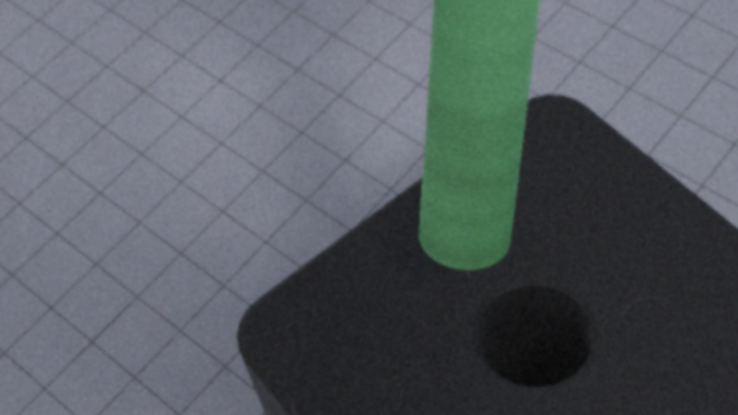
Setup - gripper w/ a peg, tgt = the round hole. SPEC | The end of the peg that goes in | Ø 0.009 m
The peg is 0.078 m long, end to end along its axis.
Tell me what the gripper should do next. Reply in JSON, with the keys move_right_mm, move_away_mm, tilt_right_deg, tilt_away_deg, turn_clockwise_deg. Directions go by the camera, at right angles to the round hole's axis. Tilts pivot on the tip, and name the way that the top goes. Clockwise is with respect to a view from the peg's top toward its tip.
{"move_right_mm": 6.4, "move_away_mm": -5.2, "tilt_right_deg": -7, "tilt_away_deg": -13, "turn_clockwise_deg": 0}
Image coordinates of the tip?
[464, 236]
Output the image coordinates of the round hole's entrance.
[534, 332]
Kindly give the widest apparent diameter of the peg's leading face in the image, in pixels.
91 px
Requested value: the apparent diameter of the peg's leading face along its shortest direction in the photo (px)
64 px
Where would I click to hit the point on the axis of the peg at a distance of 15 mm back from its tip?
[475, 120]
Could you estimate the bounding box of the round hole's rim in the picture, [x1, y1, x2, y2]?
[478, 282, 591, 384]
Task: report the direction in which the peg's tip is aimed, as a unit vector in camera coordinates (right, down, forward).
[0.00, 0.78, 0.62]
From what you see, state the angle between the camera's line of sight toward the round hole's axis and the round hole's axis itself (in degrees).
27°
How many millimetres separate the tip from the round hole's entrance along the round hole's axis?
10.7 mm
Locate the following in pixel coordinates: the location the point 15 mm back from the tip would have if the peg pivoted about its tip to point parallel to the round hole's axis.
[456, 148]
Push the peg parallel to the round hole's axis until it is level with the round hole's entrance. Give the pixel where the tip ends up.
[469, 289]
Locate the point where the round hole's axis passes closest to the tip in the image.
[533, 280]
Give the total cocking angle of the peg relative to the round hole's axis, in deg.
15°
